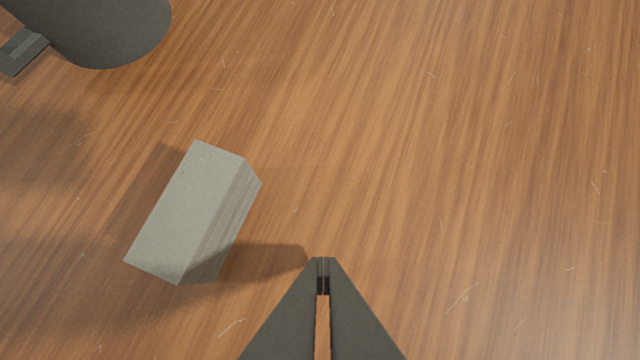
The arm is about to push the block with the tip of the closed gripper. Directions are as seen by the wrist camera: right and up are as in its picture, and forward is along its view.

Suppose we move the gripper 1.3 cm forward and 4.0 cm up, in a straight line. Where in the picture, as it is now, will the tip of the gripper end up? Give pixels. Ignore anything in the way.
(322, 176)

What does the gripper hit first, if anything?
Nothing
